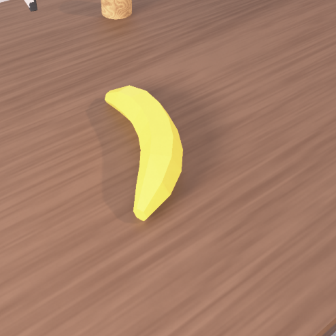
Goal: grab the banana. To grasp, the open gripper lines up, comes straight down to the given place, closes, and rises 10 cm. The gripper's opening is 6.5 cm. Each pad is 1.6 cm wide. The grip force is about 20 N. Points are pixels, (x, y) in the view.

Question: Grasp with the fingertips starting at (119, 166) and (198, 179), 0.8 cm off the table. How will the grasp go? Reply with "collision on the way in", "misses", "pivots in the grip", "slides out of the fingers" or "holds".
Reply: holds
